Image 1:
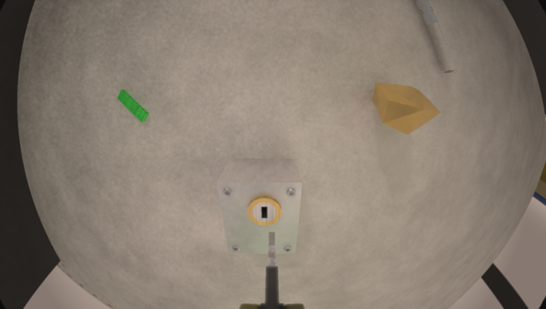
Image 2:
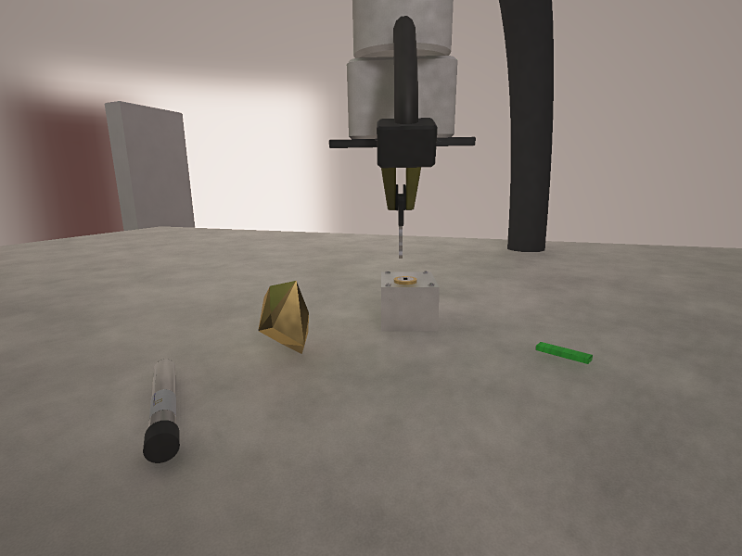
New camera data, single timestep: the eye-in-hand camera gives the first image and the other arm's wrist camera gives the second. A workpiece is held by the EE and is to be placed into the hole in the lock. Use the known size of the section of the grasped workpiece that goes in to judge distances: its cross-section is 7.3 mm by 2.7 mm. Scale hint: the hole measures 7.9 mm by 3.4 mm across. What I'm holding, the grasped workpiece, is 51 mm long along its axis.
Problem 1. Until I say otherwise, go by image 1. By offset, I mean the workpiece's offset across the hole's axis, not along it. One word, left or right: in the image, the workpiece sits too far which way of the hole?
right
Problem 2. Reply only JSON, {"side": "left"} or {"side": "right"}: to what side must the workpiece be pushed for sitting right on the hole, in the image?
{"side": "left"}
